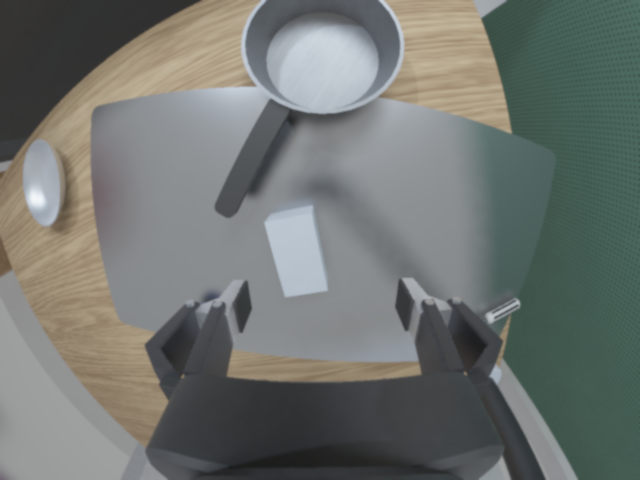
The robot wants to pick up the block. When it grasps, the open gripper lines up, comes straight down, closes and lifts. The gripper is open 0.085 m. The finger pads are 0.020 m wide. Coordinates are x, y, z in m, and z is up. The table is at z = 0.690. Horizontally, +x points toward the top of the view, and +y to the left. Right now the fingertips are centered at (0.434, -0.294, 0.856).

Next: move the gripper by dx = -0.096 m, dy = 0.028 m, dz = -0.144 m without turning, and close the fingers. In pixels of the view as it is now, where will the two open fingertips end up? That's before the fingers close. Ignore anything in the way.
(265, 299) and (334, 299)

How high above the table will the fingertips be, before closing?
0.021 m

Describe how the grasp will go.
The fingers miss it, and close on air.
